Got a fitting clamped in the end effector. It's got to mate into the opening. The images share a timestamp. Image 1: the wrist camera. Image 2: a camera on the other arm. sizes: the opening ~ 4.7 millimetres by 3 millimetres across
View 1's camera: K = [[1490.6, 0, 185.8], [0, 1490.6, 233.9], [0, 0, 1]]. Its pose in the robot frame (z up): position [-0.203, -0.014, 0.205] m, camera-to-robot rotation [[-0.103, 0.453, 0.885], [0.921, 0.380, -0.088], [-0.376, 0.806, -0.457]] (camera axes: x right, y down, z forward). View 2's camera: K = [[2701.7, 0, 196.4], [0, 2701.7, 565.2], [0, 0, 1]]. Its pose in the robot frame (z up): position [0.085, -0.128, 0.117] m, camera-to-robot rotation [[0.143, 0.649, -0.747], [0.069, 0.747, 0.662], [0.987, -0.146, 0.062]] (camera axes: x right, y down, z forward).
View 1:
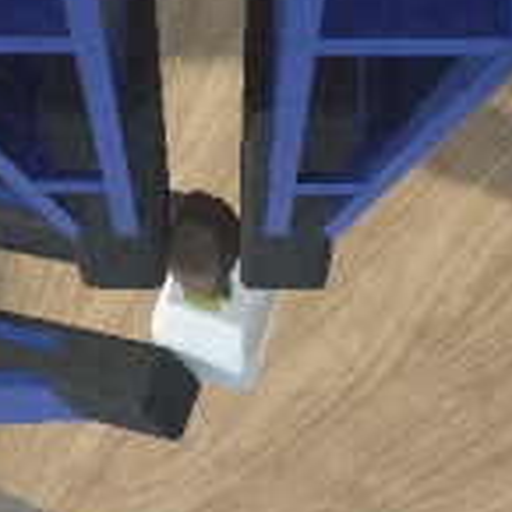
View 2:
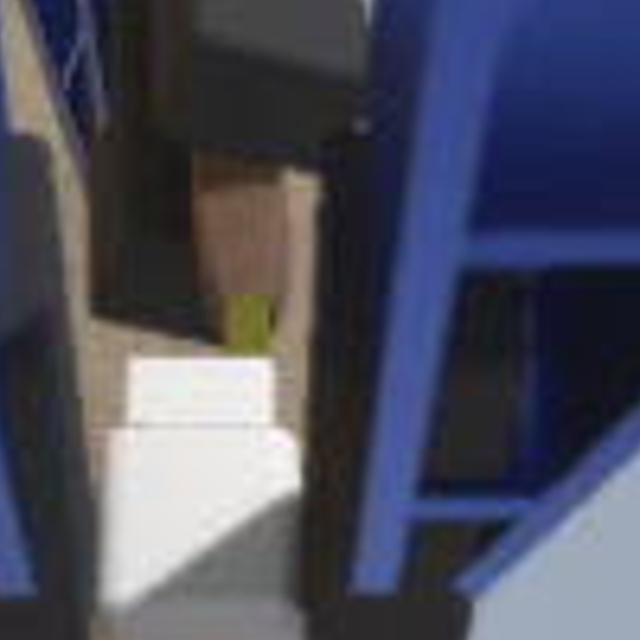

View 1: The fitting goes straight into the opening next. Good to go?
No. Tilt the fitting's back end 2° towards the camera, pivoting on its leading end. Turn it 6° counterclockwise, as seen from its back end. Shift the fitting 1 mm right and 3 mm away from the camera. Then push it straight in.
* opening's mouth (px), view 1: (215, 283)
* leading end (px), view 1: (205, 298)
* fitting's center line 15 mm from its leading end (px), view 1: (204, 248)
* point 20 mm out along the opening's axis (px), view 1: (216, 222)
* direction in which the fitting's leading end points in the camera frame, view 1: [0.02, 0.38, 0.92]
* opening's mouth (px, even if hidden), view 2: (198, 418)
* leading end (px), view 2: (251, 375)
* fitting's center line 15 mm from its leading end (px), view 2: (241, 223)
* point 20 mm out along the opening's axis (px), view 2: (199, 218)
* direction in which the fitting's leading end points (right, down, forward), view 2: [0.03, 0.72, -0.69]
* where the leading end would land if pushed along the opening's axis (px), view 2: (252, 416)
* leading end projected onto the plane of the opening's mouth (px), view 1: (205, 308)

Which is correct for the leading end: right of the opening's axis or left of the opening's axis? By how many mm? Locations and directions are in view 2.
3 mm right

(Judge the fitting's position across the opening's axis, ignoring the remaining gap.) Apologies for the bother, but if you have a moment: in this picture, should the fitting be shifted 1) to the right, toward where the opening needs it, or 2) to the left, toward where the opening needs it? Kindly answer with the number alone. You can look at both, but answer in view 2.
2
